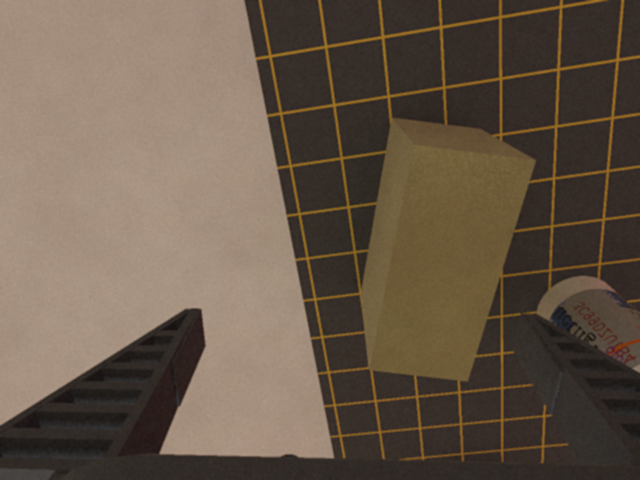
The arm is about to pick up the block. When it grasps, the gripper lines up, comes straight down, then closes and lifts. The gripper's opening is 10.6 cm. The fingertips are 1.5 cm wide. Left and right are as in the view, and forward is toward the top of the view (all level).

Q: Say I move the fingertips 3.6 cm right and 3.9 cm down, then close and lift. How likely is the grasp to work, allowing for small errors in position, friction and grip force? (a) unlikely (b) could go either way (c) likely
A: b
